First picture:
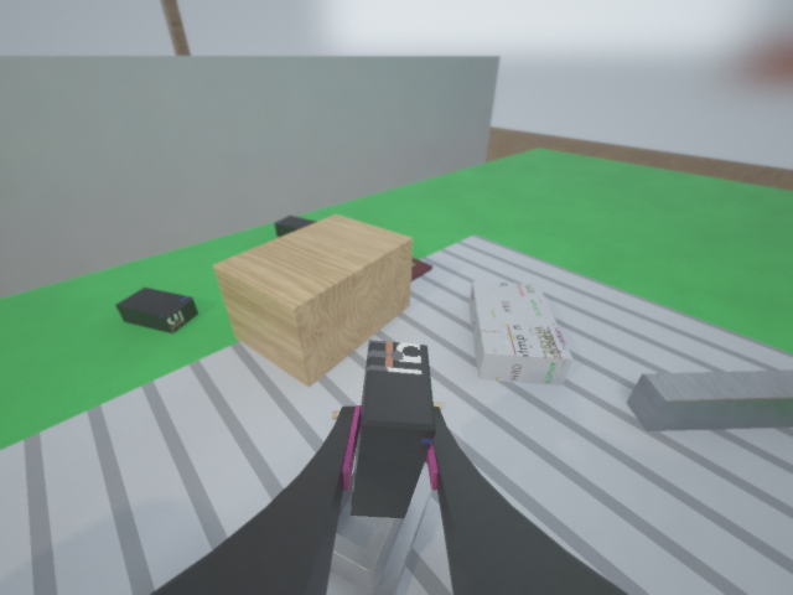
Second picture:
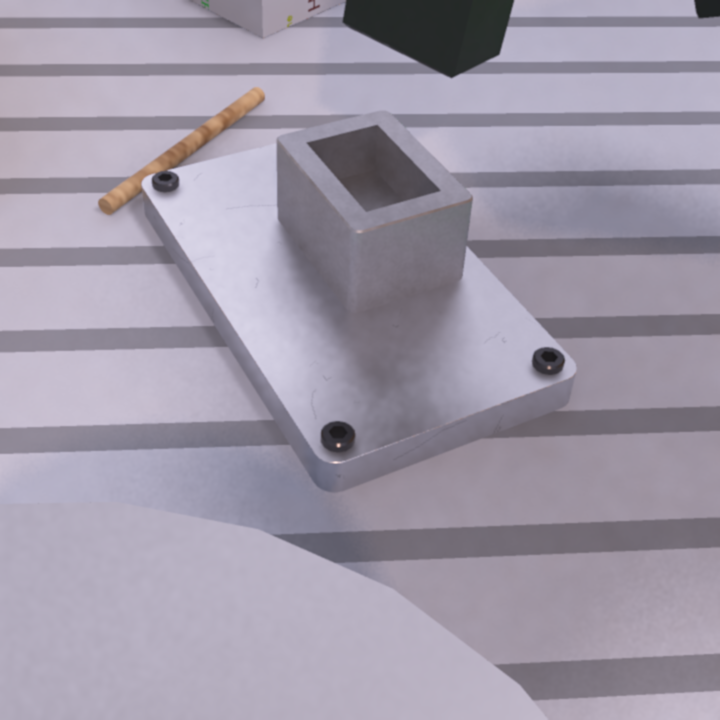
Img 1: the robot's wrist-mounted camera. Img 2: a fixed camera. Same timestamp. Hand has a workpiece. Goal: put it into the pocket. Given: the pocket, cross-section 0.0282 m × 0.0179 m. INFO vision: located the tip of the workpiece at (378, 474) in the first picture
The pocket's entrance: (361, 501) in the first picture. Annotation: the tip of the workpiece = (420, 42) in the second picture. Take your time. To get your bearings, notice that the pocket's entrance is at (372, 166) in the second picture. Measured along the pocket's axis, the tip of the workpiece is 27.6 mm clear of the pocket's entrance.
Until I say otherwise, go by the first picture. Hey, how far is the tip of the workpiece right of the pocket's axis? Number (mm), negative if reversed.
6.7

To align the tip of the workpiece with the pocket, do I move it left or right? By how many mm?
left, 6.7 mm

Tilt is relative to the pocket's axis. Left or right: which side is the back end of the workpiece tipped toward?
Right

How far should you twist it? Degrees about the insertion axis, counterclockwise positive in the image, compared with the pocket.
-24.6

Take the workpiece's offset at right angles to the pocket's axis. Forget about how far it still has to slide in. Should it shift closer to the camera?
No

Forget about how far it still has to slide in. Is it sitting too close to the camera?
Yes

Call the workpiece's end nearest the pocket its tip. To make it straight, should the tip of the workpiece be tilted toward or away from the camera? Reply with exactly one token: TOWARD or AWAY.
TOWARD

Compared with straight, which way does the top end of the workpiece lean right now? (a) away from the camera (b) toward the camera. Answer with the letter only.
b
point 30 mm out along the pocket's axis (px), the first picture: (357, 457)
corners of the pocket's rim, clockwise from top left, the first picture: (359, 462), (396, 478), (365, 548), (322, 526)
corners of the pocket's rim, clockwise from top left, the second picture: (305, 142), (377, 124), (441, 190), (366, 212)
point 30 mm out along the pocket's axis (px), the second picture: (379, 37)
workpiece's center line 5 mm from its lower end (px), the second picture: (425, 19)
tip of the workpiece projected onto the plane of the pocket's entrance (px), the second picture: (410, 160)
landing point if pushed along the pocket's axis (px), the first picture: (380, 514)

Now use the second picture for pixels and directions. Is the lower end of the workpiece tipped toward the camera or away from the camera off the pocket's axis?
toward

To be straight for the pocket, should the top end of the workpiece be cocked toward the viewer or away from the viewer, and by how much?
Toward the viewer, 3.7°

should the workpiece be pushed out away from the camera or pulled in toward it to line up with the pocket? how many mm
pulled in toward the camera, 3.3 mm

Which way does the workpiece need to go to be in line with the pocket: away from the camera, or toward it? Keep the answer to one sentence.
It needs to go toward the camera.
